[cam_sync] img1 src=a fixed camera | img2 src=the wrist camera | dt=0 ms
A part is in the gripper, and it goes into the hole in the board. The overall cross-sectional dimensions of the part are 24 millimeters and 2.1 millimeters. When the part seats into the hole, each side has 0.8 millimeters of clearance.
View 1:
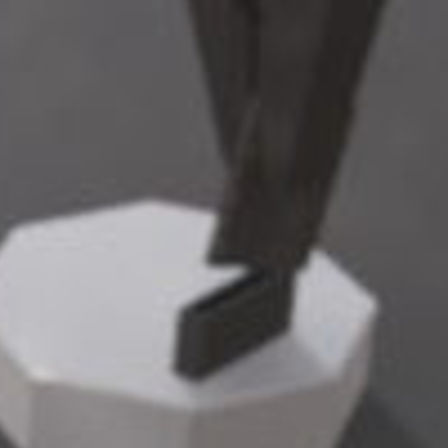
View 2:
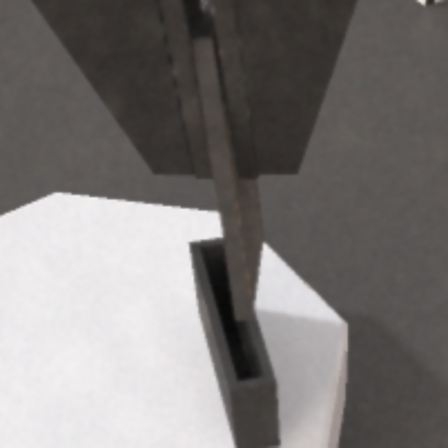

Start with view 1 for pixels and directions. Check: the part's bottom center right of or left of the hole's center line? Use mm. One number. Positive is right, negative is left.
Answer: +2.5
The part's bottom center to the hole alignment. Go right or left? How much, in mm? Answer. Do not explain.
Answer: 2.5 mm left
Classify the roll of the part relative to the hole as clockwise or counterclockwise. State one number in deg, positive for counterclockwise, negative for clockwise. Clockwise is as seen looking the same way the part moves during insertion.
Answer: -15
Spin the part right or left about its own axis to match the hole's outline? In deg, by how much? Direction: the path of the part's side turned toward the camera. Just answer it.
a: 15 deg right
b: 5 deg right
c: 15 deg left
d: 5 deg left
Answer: a
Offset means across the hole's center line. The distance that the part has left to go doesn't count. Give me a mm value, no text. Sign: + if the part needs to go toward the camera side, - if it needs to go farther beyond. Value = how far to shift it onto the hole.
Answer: -1.9
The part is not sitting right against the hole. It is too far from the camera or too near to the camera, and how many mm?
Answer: Too near to the camera, by 1.9 mm.
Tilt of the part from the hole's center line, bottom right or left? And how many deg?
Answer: 10 deg left
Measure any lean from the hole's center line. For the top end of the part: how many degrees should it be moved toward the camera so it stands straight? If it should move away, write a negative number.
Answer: +15°
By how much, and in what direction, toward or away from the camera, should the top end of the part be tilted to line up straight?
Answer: 15° toward the camera
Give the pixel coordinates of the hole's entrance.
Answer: [239, 287]
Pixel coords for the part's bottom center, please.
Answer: [255, 268]
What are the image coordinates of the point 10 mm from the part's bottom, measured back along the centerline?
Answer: [271, 216]
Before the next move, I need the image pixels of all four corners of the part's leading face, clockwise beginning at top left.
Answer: [202, 264], [300, 268], [307, 272], [209, 268]
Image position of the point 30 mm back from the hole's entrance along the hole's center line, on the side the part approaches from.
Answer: [255, 140]
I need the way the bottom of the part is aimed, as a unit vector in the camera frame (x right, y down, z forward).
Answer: [-0.21, 0.90, 0.38]
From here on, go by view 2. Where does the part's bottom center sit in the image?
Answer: [251, 276]
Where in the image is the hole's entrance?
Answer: [230, 309]
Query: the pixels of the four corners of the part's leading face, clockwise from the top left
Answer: [249, 237], [264, 237], [253, 321], [236, 322]
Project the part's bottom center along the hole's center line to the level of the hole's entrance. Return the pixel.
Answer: [253, 305]
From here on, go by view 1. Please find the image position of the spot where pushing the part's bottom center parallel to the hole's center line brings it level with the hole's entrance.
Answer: [252, 293]
